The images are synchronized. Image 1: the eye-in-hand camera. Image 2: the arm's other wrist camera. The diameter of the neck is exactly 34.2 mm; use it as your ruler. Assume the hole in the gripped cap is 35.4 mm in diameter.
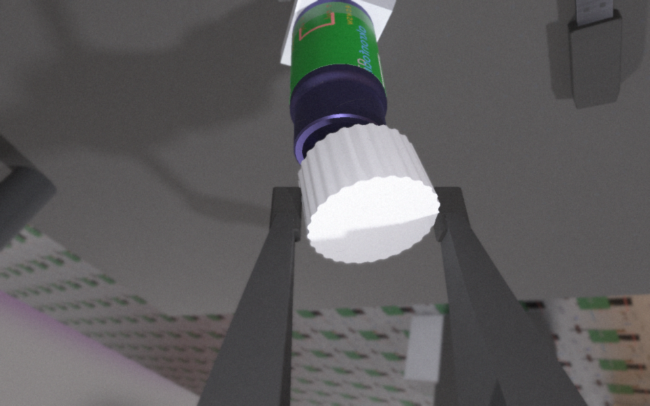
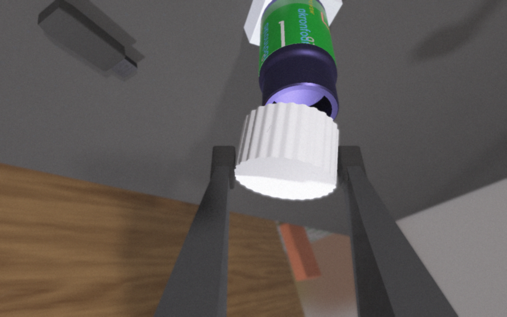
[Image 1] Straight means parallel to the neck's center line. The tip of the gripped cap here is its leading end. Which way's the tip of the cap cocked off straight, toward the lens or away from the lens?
Away

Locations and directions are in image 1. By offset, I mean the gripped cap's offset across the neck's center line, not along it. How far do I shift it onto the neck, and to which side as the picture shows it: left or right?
4.9 mm to the left

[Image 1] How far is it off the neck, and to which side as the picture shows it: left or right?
4.9 mm to the right

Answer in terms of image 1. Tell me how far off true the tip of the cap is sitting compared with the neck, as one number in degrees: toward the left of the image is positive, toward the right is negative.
8°
